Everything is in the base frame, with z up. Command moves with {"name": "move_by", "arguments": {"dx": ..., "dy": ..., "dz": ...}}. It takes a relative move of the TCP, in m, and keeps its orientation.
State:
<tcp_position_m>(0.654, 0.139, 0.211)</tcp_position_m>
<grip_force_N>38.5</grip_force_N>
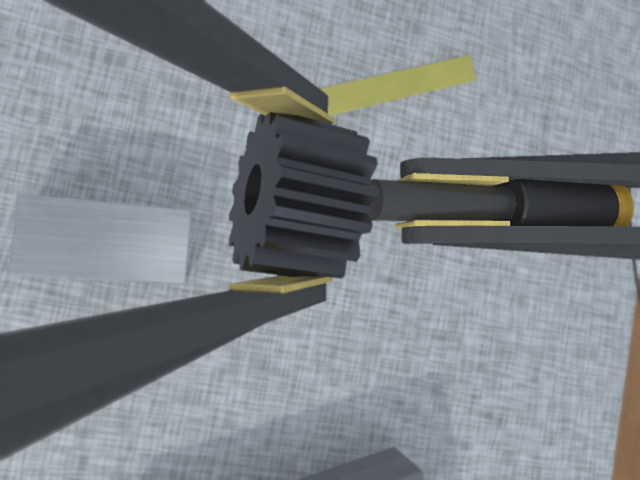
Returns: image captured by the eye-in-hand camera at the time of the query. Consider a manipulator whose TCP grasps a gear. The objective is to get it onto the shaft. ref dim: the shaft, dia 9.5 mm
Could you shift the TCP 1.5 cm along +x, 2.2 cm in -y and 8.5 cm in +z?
{"name": "move_by", "arguments": {"dx": 0.015, "dy": -0.022, "dz": 0.085}}
